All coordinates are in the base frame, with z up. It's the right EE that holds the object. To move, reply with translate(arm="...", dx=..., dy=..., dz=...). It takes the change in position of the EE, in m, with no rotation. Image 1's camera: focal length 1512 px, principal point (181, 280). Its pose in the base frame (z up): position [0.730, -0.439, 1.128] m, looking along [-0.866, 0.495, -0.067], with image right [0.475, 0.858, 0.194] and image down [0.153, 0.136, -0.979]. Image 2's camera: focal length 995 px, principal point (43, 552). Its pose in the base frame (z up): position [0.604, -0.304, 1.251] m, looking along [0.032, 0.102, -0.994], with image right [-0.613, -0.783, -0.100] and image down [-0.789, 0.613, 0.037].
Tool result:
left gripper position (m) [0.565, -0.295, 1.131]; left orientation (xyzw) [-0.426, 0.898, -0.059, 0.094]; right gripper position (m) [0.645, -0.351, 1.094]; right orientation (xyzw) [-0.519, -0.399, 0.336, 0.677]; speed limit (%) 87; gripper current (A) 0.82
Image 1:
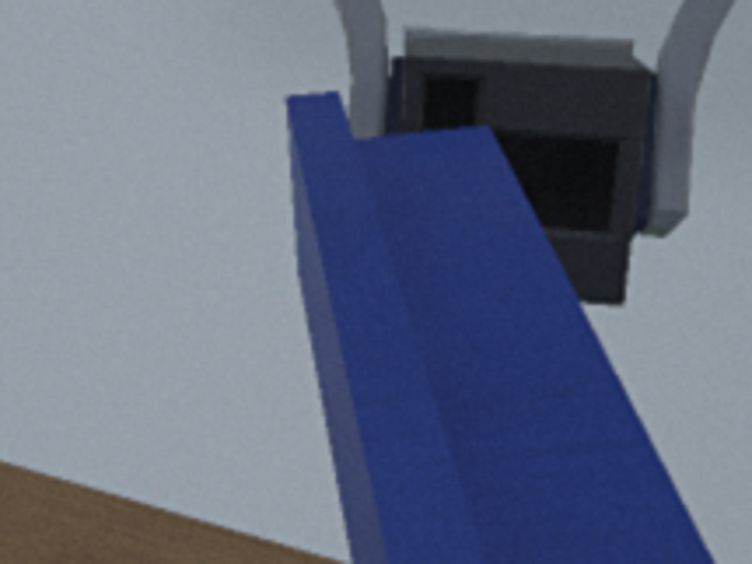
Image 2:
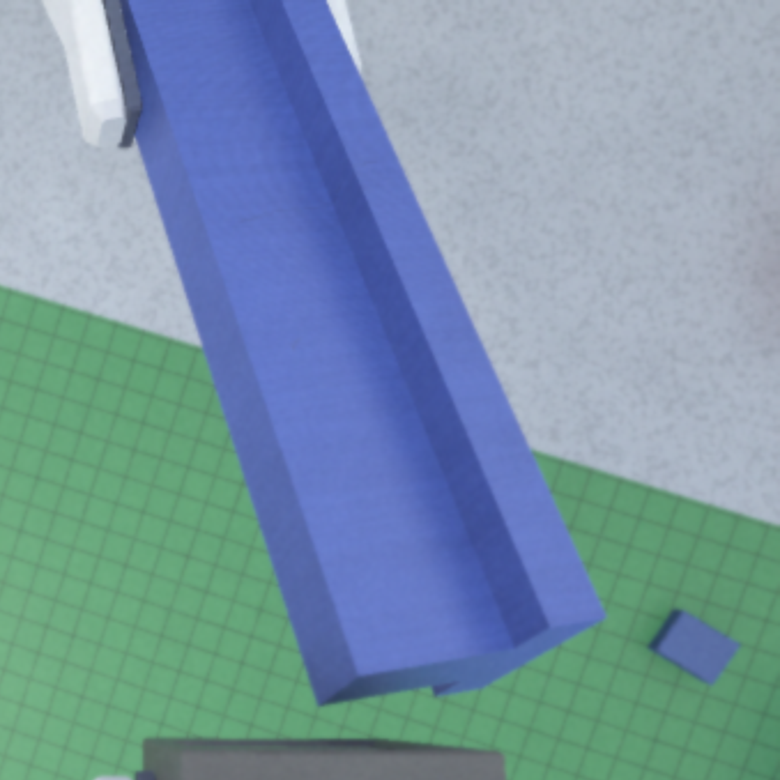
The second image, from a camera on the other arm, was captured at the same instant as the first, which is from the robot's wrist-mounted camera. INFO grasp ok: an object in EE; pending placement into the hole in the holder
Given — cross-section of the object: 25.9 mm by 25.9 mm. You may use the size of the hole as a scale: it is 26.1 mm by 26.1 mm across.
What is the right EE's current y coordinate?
-0.351 m
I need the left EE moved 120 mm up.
translate(arm="left", dx=0.000, dy=0.000, dz=0.120)
